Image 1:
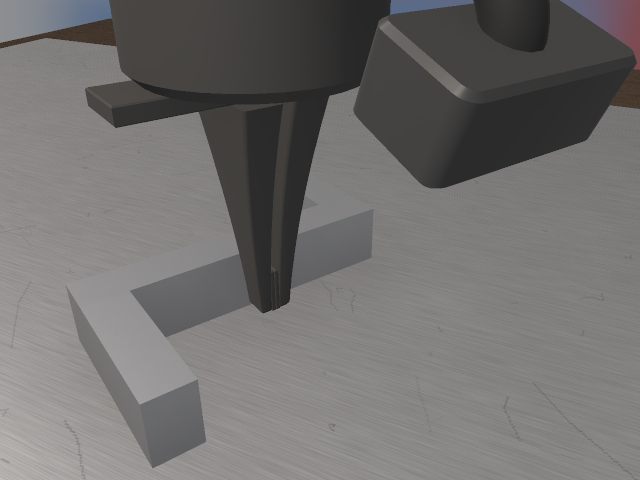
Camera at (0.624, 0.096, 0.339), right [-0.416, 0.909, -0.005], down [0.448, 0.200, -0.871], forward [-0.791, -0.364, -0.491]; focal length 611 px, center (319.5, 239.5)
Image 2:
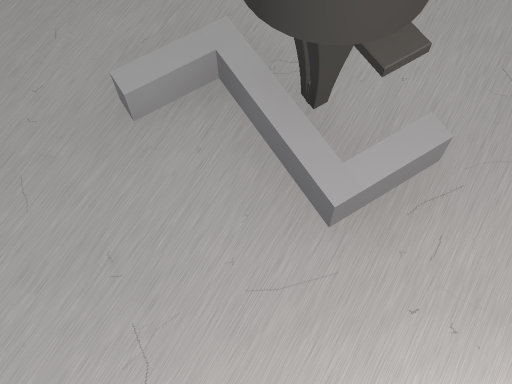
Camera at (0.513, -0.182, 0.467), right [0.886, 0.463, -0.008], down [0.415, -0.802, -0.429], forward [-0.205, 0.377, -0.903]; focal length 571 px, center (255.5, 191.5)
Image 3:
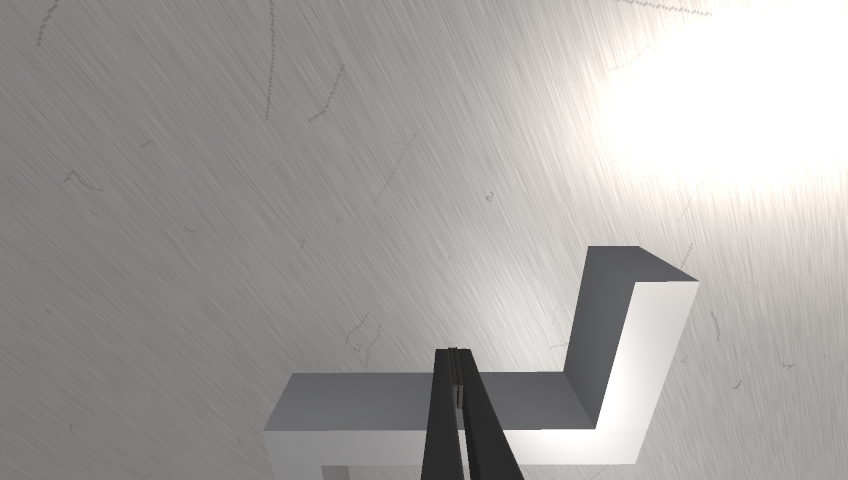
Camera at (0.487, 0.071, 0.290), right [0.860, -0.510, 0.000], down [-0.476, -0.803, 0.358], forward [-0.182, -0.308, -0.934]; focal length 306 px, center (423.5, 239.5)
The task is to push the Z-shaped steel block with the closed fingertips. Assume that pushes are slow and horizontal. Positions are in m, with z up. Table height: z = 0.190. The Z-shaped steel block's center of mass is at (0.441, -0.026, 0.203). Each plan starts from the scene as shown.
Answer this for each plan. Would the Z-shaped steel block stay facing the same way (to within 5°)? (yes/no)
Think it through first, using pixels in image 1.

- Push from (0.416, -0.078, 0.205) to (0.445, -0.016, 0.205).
Center of mass: (238, 269)
Path: (171, 216) to (254, 274)
Looking along the push, its line passes 0.001 m left of the center of mass.
That leaves almost no lever to turn it.
Answer: yes

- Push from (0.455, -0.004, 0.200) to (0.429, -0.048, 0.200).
Center of mass: (238, 269)
Path: (269, 304) to (211, 250)
The line of the push goes through the center of mass.
That leaves almost no lever to turn it.
Answer: yes

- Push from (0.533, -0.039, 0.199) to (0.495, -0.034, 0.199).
Center of mass: (238, 269)
Path: (47, 414) to (142, 345)
The line of the push goes through the center of mass.
That leaves almost no lever to turn it.
Answer: yes
